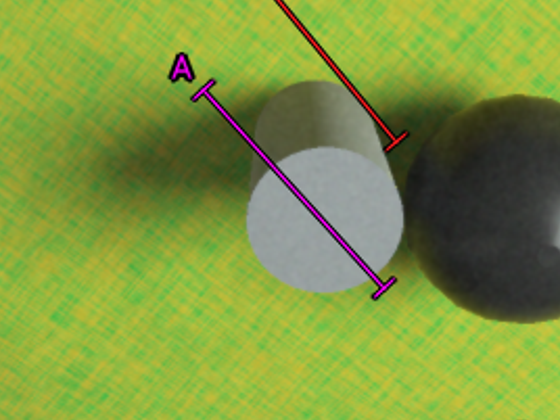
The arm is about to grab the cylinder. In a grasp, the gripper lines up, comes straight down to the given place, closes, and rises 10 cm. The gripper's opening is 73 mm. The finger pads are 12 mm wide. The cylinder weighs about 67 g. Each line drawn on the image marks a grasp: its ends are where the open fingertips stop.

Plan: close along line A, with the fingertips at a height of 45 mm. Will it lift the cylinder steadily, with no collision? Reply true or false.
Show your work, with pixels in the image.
Open fingertips: [203, 90] and [384, 288]
Way in: clear.
The fingers overlap it by 23 mm from their tips.
Width at the pads: 36 mm
Once gripped, the pads press on it head-on.
Weight: about 67 g
Center of mass: [319, 174], 6 mm horizontally from the middle of where it's gripped
The pads can hold that.
Answer: true
